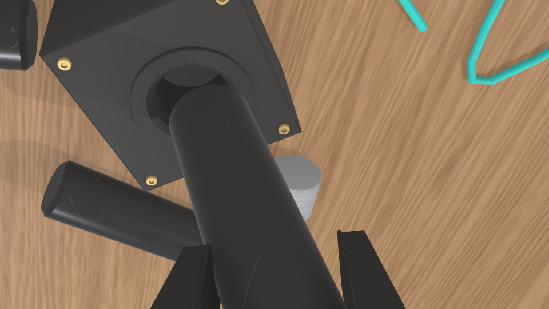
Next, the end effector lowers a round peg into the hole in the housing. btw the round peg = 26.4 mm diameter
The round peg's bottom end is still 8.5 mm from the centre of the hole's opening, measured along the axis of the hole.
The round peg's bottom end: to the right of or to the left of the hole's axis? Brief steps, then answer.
Tip at (208, 115), hole at (193, 104)
Gap along the axis ≈ 8.5 mm
Pushed straight in, it lands at (206, 100)
Its miss has a component of 13.6 px to the right
Scale that way ≈ 3.0 px/mm
Offset = 13.6 / 3.0 = 4.5 mm
Answer: Right
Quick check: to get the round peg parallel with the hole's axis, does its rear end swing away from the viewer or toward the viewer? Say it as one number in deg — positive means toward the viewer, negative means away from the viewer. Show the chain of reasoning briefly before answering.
Tip at (208, 115)
50 mm back along its center line: (251, 225)
If it were straight, that would be at (221, 231)
The difference has a component of 0.5 px toward the viewer
At about 2.57 px/mm, that's 0.5 / 2.57 = 0.2 mm
Its rear end leans asin(0.2 / 50) = 0° that way
Answer: 0
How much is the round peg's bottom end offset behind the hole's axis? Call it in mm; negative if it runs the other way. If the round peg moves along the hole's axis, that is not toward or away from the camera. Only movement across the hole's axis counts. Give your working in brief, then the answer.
Tip at (208, 115), hole at (193, 104)
Gap along the axis ≈ 8.5 mm
Pushed straight in, it lands at (206, 100)
Its miss has a component of 2.5 px toward the viewer
Scale that way ≈ 2.43 px/mm
Offset = 2.5 / 2.43 = 1.0 mm
Answer: -1.0
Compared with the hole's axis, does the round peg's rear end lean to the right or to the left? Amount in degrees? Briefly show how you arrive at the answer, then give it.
Tip at (208, 115)
50 mm back along its center line: (251, 225)
If it were straight, that would be at (221, 231)
The difference has a component of 29.9 px to the right
At about 3.84 px/mm, that's 29.9 / 3.84 = 7.8 mm
Its rear end leans asin(7.8 / 50) = 9° that way, so its tip points to the left
Answer: Right, 9°
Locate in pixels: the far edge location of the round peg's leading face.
(210, 142)
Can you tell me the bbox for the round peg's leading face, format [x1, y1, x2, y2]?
[174, 86, 241, 142]
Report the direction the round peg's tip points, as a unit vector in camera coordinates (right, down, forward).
[-0.31, -0.62, 0.72]
